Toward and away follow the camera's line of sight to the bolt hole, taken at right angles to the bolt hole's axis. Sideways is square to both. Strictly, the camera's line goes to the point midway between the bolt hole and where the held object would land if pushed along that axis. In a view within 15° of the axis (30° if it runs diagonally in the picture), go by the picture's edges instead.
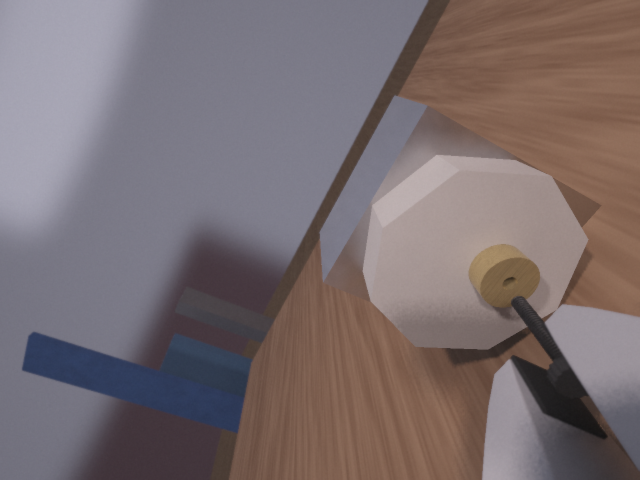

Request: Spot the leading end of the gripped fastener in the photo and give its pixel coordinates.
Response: [517, 301]

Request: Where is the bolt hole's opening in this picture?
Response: [509, 283]

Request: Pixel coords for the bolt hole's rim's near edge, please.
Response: [506, 279]

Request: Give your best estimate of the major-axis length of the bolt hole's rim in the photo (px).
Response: 16

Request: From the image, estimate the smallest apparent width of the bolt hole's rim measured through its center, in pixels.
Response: 11

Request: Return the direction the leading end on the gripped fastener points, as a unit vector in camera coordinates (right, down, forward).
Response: [0.07, -0.42, 0.90]

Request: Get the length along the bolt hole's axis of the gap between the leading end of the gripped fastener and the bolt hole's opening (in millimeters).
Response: 12.4

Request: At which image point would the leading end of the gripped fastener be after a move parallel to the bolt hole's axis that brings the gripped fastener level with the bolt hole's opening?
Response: [496, 277]

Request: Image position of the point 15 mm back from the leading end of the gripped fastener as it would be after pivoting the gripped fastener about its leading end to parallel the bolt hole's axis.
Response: [551, 338]

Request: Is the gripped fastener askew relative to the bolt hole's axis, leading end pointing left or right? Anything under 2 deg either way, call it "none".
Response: right

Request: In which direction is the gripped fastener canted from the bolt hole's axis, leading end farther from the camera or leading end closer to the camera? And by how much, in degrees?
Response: 4 deg farther

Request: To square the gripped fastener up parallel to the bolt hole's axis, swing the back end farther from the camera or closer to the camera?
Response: farther

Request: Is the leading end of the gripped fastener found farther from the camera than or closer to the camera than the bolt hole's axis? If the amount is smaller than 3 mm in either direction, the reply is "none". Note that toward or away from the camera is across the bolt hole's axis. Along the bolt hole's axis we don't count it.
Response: closer
